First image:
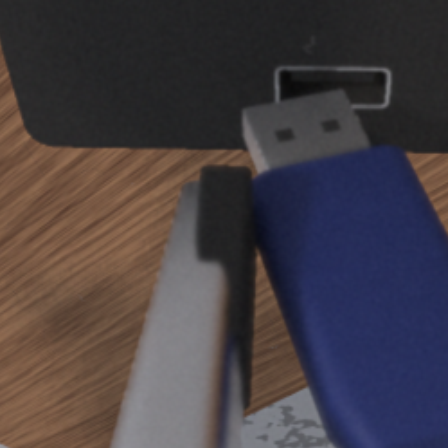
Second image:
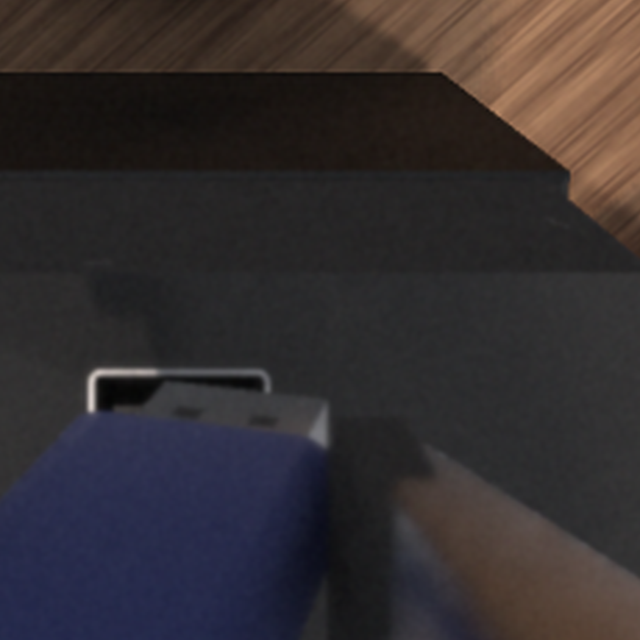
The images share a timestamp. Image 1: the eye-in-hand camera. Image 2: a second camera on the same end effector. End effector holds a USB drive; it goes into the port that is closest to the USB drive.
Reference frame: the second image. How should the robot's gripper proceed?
Tilt the USB drive's back end 18° right and 3° away from the camera, pivoting on its tip. Move the USB drive 5 mm left. Then push it straight in.
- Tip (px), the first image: x=293, y=112
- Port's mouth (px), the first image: x=332, y=87
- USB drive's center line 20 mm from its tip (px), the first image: x=348, y=238
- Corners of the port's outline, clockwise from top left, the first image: x=278, y=68, x=388, y=70, x=385, y=105, x=278, y=103
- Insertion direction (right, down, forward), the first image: [-0.01, -0.81, 0.59]
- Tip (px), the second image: x=244, y=419
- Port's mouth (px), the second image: x=179, y=407
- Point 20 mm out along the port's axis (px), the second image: x=190, y=527
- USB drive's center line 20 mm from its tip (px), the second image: x=165, y=539
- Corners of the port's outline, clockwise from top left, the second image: x=93, y=373, x=265, y=373, x=264, y=441, x=93, y=441
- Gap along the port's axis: 4 mm
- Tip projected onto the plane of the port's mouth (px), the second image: x=240, y=400
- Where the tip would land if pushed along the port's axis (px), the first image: x=293, y=90
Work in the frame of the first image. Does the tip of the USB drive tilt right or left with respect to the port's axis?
Left
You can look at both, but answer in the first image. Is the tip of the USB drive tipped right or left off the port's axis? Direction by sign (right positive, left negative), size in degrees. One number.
-18
